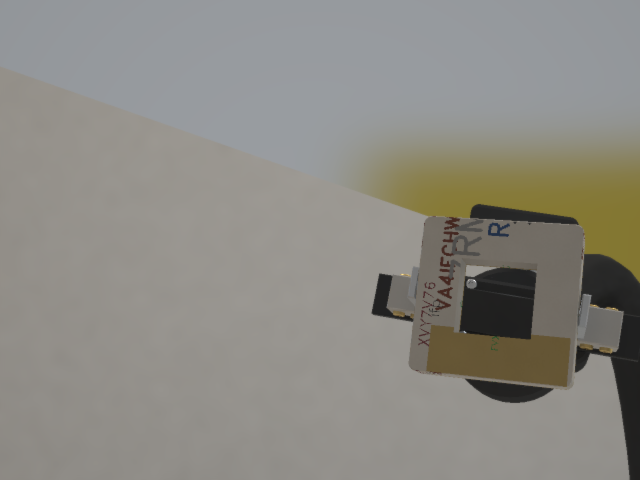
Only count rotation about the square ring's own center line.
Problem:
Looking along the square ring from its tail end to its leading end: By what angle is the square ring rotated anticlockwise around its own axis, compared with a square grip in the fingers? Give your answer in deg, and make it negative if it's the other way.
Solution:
-4
